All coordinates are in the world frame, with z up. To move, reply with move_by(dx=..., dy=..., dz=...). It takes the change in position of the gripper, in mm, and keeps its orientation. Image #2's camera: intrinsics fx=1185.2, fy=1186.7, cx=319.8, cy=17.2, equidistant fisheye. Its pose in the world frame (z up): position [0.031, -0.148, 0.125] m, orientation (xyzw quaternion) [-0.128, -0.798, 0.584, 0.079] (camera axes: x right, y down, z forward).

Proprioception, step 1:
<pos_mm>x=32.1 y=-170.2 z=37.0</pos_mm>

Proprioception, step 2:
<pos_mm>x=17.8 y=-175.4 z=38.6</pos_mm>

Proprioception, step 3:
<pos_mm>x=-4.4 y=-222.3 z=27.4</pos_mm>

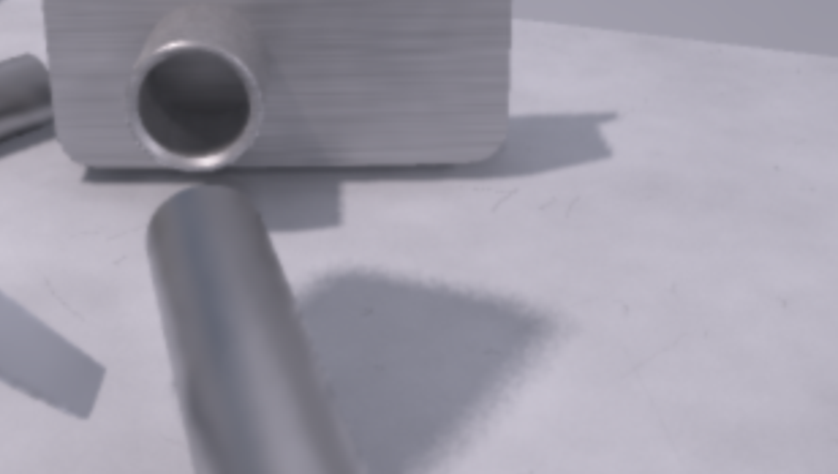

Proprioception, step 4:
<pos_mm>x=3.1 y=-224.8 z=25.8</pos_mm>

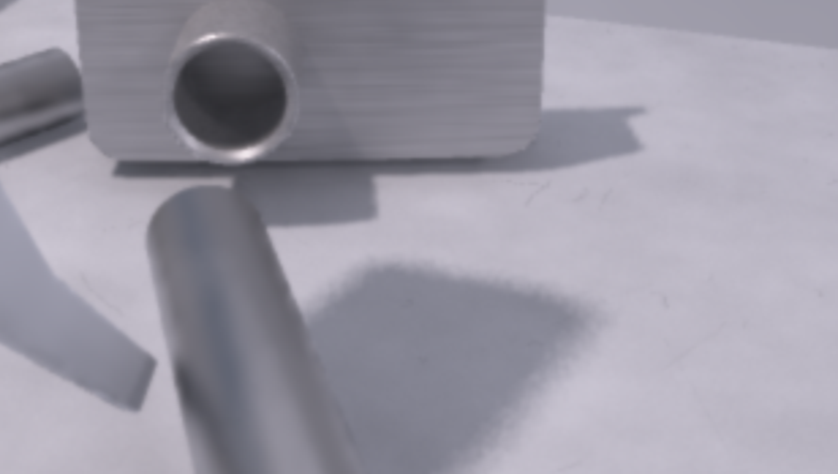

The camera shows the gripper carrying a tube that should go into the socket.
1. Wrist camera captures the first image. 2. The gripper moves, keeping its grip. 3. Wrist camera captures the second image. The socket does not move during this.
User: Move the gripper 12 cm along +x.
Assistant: move_by(dx=120.0, dy=0.0, dz=0.0)
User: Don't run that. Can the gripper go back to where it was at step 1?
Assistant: move_by(dx=29.0, dy=54.6, dz=11.2)
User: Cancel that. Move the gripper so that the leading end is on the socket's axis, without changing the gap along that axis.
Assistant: move_by(dx=0.1, dy=0.0, dz=5.1)
